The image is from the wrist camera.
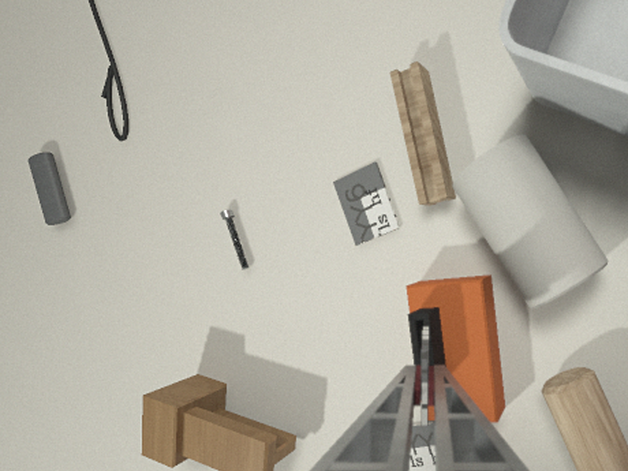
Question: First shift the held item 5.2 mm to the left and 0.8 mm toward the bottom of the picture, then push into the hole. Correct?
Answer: Not yet. Tilt the held item's back end 20° to the left, pivoting on its leading end. Roll it 8° anticlockwise, as seen from its back end. Then make that move, and push it straight in.
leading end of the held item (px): [425, 358]
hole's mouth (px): [422, 351]
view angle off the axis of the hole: 27°
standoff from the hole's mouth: 10.1 mm
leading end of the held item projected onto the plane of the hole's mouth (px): [434, 350]
